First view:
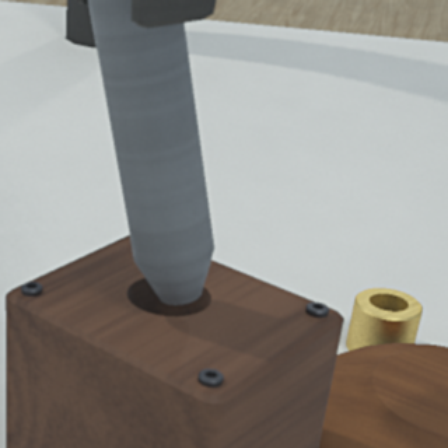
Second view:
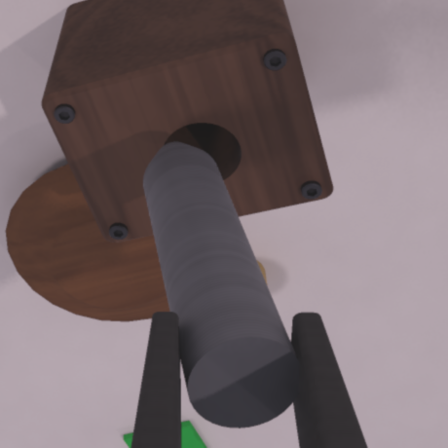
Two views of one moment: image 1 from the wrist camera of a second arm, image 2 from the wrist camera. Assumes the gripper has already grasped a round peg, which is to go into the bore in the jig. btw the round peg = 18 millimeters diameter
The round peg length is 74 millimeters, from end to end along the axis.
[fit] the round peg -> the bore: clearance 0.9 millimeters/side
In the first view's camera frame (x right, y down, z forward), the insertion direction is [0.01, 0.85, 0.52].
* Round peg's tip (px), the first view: (180, 294)
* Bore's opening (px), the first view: (168, 295)
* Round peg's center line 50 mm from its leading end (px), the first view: (147, 80)
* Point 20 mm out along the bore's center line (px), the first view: (176, 217)
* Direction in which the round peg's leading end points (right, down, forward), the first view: [0.22, 0.86, 0.46]
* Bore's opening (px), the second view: (201, 155)
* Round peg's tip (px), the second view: (174, 158)
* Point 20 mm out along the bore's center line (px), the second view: (204, 208)
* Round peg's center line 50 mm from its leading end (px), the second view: (214, 286)
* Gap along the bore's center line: 4.0 mm
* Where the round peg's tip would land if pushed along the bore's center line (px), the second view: (174, 149)
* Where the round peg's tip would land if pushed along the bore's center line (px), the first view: (179, 309)
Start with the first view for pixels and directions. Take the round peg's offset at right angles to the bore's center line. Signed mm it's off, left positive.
-2.6 mm
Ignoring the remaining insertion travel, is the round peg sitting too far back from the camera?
No.
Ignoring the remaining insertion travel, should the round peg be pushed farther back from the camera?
Yes.
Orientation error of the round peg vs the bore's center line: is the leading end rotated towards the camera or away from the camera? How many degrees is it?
Towards, 1°
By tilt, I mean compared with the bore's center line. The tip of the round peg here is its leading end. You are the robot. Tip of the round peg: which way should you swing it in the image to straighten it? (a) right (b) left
b
